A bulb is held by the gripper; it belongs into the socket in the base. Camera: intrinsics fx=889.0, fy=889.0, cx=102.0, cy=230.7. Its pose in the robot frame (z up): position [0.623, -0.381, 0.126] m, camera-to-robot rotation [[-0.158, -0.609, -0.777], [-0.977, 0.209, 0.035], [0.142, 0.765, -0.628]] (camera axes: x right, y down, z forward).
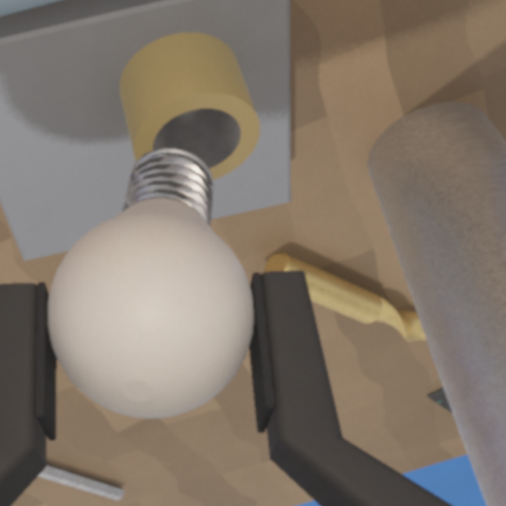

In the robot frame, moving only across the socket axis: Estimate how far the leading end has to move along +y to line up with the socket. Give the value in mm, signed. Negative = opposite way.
-5
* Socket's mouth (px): (196, 141)

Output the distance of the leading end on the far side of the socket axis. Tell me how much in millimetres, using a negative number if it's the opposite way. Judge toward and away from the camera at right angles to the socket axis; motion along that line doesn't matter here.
+1
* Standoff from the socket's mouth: 5 mm

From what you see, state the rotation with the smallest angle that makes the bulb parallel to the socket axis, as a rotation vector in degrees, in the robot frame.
[15, -14, 0]

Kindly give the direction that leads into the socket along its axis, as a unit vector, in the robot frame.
[0.00, 0.00, -1.00]
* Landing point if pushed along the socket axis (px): (165, 157)
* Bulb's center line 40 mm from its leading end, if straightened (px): (229, 399)

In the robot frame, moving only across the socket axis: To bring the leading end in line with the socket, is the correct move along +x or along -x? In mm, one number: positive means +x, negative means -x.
+2
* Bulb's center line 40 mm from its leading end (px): (141, 363)
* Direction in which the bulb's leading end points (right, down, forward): [0.16, -0.62, 0.77]
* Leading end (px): (171, 181)

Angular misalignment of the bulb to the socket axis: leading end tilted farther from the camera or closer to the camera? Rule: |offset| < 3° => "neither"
Farther

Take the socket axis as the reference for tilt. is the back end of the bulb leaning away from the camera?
no

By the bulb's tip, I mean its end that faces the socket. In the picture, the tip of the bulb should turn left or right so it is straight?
left

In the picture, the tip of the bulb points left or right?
right
